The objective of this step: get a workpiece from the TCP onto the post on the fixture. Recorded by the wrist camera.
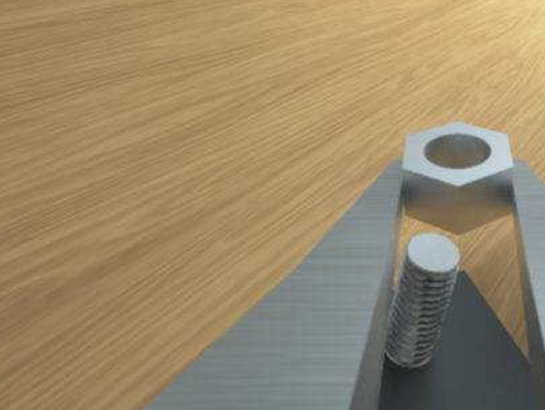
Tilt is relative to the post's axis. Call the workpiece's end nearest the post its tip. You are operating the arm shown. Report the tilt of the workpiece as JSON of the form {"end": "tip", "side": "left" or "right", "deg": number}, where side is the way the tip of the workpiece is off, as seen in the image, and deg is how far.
{"end": "tip", "side": "right", "deg": 13}

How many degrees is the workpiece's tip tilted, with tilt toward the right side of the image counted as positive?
13°

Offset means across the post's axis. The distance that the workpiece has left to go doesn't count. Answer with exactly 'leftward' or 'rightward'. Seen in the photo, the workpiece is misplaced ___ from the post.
rightward

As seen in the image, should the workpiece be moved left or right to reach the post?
Left

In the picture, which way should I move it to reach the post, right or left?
left

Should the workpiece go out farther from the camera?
Yes

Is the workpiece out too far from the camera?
No
